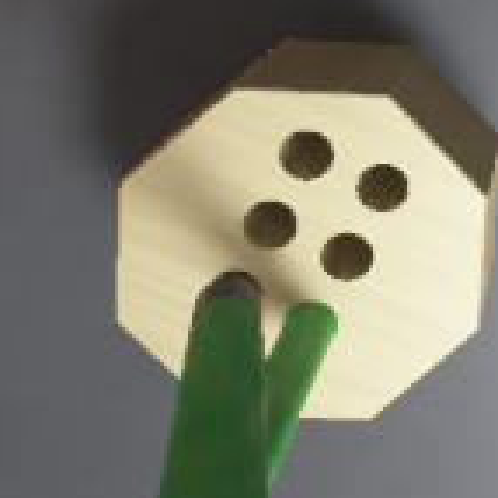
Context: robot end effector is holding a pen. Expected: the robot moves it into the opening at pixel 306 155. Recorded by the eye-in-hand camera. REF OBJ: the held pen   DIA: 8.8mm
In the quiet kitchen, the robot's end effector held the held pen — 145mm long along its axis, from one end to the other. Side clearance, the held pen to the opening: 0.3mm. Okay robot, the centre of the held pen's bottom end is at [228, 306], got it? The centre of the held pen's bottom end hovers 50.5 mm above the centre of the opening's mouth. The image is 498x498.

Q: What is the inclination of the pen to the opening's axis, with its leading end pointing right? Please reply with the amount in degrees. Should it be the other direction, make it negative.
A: -14
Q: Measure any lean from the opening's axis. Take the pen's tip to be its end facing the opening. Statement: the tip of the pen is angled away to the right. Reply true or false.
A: false
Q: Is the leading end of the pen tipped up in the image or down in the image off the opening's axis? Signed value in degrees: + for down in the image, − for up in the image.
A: 10
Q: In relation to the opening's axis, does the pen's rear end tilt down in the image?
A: no
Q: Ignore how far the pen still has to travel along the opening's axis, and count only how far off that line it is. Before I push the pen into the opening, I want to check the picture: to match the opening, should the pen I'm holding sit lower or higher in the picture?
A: higher
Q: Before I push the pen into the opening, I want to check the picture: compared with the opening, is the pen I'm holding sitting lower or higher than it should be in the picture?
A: lower
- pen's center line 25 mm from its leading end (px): [224, 352]
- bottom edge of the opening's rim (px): [308, 180]
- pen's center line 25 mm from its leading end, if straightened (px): [172, 395]
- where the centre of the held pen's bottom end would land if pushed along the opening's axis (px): [305, 184]
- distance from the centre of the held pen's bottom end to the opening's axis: 0.55 cm
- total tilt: 17 deg
